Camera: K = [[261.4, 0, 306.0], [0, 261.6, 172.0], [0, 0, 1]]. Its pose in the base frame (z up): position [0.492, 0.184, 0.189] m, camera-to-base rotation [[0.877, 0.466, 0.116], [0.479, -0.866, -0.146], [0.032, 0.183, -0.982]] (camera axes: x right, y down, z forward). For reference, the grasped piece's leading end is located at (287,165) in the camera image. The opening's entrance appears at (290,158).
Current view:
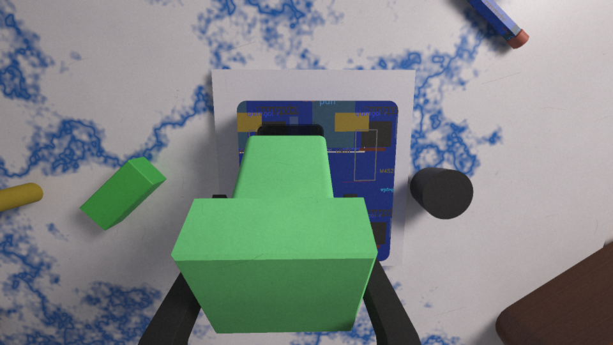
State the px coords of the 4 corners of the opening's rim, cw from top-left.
(256,125), (322,125), (321,188), (259,189)

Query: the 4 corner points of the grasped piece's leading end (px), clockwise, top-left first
(249,136), (323,136), (319,189), (257,189)

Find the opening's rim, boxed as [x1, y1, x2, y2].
[256, 125, 322, 189]

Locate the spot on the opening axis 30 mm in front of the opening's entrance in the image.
(288,166)

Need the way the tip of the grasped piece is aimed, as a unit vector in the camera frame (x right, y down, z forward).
[-0.02, -0.65, 0.76]

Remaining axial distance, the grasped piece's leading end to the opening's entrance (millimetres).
Unclear when looking along the axis: probably 14 to 30 mm. A look from the side would help.

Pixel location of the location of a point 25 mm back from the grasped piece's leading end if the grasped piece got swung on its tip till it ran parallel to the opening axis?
(285,174)

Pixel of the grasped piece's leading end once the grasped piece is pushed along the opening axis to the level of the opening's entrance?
(289,160)

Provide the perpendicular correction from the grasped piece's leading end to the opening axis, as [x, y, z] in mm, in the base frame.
[0.0, 1.2, 0.0]

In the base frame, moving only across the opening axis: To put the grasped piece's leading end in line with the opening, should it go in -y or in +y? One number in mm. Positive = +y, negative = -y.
1

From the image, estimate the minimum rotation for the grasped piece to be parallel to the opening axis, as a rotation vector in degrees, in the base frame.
[-26, -14, 0]

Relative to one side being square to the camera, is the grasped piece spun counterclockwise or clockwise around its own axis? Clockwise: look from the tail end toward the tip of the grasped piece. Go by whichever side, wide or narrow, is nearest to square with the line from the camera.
counterclockwise

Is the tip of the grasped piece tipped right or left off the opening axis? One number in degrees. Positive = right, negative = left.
0

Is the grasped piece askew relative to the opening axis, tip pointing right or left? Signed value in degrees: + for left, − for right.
0

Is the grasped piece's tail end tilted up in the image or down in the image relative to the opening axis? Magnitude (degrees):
30° down

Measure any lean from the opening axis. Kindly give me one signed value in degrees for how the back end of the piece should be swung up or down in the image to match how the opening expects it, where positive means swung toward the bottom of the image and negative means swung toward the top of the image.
-30°

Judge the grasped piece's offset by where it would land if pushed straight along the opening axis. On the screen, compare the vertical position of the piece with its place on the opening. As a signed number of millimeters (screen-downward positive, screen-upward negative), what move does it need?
-1 mm

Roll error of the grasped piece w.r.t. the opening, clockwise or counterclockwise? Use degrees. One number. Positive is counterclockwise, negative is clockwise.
0

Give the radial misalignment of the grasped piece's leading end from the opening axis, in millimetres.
1
